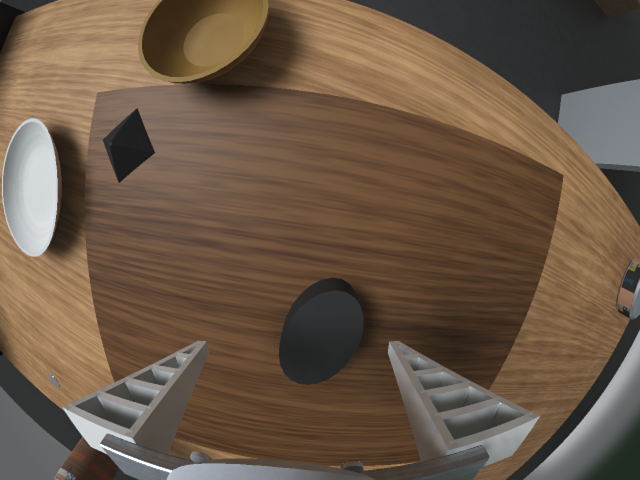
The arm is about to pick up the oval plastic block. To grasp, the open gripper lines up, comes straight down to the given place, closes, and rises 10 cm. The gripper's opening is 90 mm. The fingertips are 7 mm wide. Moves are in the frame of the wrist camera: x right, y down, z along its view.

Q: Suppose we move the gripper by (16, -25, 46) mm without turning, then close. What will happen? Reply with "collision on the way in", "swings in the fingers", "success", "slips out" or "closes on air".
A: slips out

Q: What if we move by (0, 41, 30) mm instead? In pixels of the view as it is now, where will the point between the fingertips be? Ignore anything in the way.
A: (301, 389)

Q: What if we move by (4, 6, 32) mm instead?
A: (307, 339)

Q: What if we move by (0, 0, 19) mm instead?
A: (299, 337)

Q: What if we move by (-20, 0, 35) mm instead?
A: (268, 327)
